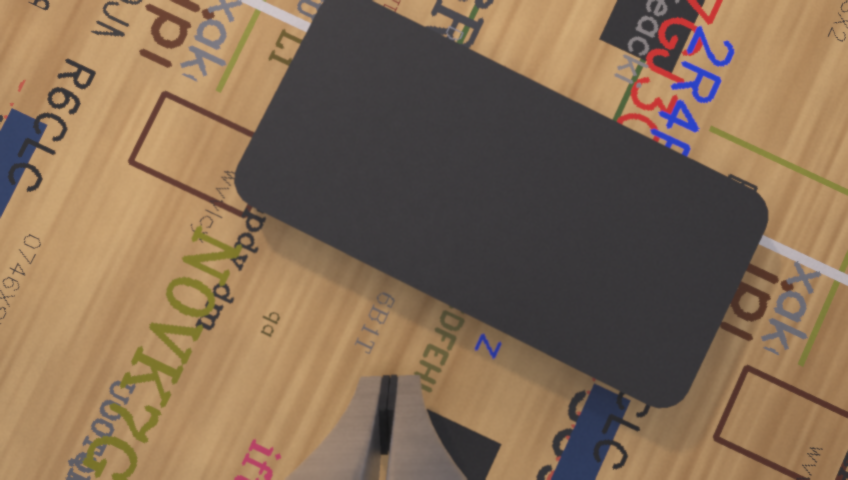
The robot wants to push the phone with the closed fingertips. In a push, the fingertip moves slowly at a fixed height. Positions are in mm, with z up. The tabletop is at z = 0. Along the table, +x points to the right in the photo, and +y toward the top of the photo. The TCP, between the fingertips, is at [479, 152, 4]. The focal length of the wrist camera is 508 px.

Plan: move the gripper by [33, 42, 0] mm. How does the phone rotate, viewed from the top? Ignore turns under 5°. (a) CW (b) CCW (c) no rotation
b

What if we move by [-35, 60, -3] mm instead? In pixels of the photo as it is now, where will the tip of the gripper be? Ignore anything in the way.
[281, 199]
